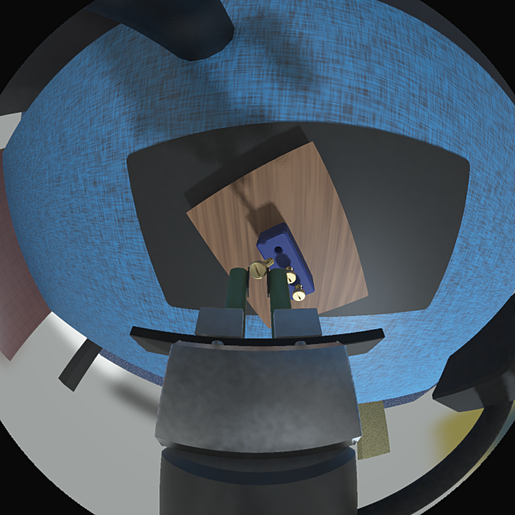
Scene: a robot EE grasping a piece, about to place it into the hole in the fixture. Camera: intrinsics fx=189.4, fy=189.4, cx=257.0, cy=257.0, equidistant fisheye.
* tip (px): (270, 261)
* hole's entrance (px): (278, 250)
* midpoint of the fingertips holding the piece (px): (258, 272)
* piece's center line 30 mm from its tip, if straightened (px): (266, 284)
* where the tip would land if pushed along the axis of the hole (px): (271, 254)
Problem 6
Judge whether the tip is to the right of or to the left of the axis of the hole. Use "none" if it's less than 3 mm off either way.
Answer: left
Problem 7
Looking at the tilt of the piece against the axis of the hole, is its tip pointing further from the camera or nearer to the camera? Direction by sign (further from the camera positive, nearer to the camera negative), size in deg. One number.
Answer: 18
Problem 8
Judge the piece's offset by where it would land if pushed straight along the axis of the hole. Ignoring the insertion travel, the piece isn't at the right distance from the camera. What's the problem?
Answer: It's too far from the camera.
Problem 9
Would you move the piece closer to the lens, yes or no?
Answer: Yes
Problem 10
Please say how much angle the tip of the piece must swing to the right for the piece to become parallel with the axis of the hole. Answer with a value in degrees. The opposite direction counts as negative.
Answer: -13
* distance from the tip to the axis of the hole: 6.5 mm
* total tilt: 22 deg
